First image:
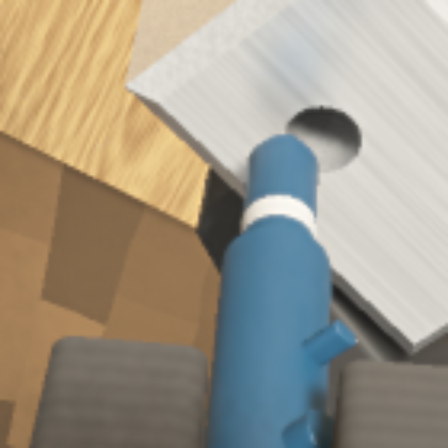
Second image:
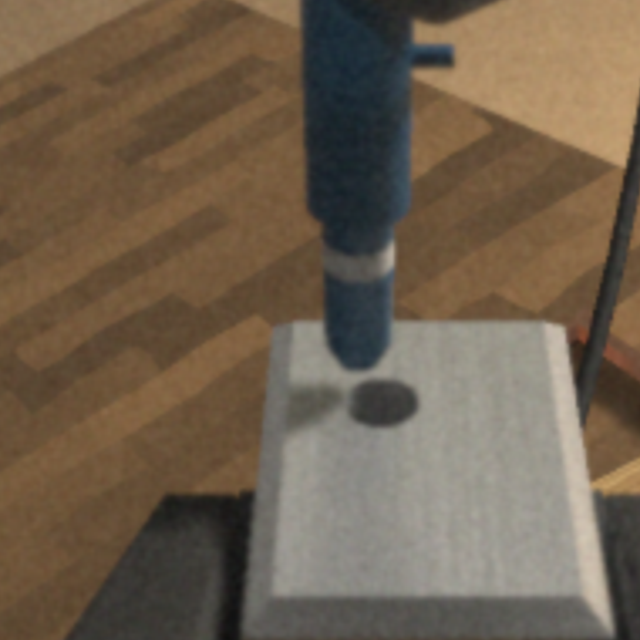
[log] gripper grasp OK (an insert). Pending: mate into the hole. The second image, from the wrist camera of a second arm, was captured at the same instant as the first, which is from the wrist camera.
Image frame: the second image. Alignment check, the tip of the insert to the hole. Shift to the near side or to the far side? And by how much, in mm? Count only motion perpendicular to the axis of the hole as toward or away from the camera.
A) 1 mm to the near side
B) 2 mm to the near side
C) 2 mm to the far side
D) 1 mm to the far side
B
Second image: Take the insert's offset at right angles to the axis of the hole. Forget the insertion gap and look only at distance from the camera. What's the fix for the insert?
Move it toward the camera.
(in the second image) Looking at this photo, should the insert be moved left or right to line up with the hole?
It should be moved right.
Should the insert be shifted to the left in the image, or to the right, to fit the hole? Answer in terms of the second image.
It should be shifted to the right.
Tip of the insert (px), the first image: (283, 152)
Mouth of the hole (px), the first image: (322, 139)
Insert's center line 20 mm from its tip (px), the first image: (273, 317)
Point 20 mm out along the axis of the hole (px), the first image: (313, 300)
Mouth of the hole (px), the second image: (381, 402)
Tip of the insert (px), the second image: (358, 359)
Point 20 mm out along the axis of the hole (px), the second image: (380, 187)
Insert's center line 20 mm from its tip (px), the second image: (357, 140)
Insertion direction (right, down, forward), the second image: [0.00, 0.80, 0.59]
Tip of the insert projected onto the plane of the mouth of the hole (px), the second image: (358, 384)
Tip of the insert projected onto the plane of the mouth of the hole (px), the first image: (285, 133)
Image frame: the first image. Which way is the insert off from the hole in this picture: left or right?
left
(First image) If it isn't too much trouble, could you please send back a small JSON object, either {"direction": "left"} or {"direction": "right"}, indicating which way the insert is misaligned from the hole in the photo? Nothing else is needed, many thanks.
{"direction": "left"}
